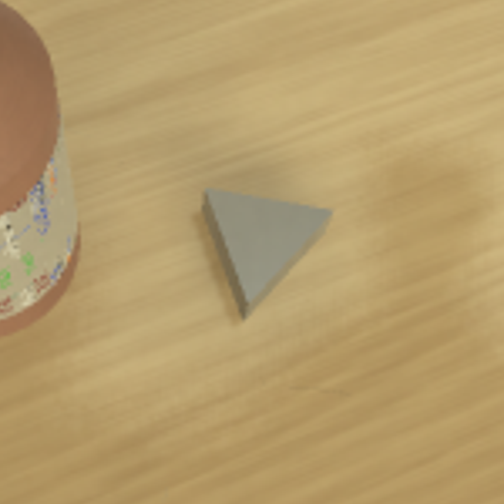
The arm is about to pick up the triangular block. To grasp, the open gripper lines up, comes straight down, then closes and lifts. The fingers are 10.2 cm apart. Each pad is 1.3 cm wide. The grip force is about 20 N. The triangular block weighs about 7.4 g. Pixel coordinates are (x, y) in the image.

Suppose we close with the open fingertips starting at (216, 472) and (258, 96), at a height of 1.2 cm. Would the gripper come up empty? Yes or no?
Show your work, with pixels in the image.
Way in: clear.
The fingers overlap it by 0.4 cm from their tips.
Width at the pads: 2.8 cm
Once gripped, the pads press on it head-on.
Weight: about 7.4 g
Center of mass: (259, 243), 0.5 cm horizontally from the middle of where it's gripped
The pads can hold that.
Answer: No
